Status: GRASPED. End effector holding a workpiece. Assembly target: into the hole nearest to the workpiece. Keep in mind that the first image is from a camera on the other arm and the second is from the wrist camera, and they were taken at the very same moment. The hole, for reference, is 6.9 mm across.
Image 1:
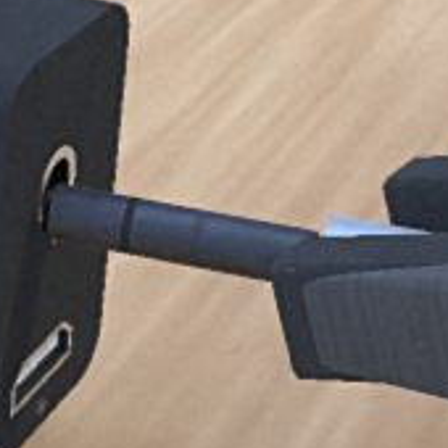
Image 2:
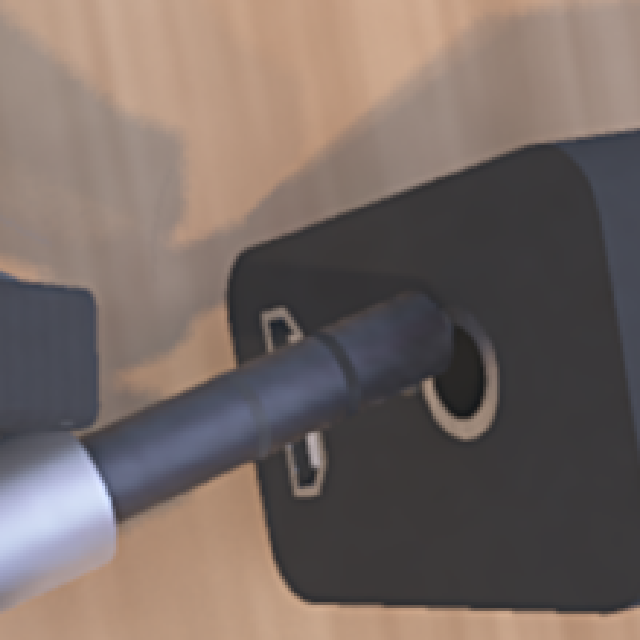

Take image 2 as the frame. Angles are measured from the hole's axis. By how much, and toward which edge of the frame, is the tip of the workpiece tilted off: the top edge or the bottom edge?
12° toward the top edge
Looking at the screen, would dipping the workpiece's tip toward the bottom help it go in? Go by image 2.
Yes
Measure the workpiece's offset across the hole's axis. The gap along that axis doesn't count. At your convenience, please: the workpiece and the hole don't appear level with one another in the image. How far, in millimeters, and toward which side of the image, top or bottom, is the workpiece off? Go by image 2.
Toward the top, 3 mm
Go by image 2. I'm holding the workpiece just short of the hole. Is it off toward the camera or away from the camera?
It's off away from the camera.
